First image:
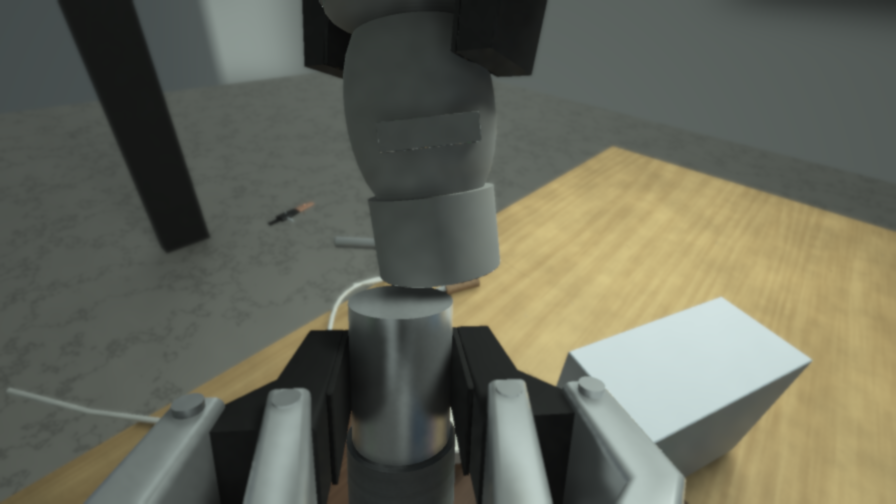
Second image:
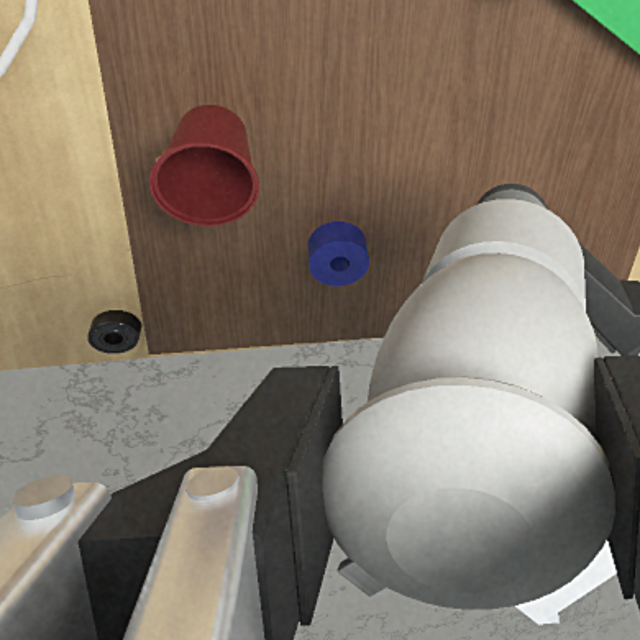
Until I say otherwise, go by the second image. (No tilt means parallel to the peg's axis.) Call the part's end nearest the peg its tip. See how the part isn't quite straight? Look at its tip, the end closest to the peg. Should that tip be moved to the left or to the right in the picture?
Left
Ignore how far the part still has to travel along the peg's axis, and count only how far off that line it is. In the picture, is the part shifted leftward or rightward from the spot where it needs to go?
It's shifted leftward.
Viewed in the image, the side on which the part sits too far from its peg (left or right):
Left
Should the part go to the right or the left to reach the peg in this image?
The right
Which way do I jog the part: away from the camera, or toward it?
away
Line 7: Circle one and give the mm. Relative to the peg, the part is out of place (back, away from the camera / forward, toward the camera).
Forward, toward the camera, 18.8 mm
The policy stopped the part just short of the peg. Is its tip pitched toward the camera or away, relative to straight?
Its tip is pitched toward the camera.
